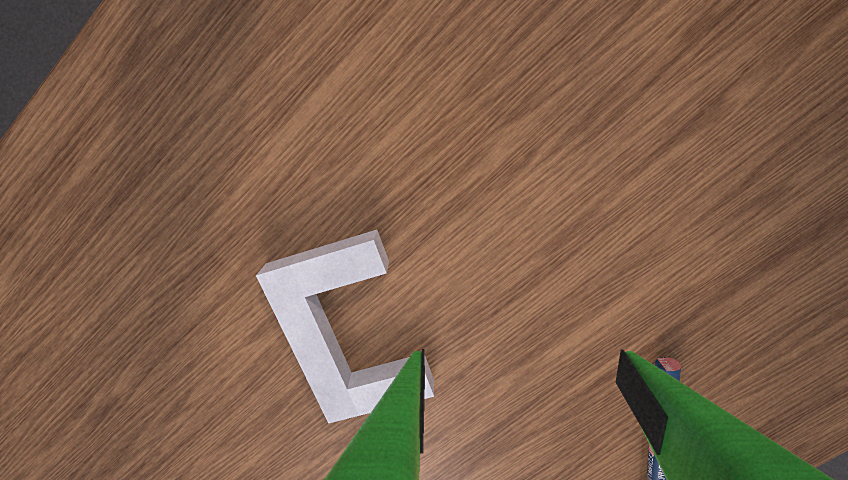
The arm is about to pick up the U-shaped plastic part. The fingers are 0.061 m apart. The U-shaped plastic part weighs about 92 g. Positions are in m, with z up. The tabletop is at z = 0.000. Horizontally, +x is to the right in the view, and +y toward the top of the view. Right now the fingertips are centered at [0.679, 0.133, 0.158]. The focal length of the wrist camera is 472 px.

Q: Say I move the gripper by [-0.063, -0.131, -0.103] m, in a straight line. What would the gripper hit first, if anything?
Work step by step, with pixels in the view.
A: Path of the gripper's tip: [520, 365] to [374, 443]
Height above the table: 0.158 m to 0.055 m
Nothing is in the way.
Answer: Nothing
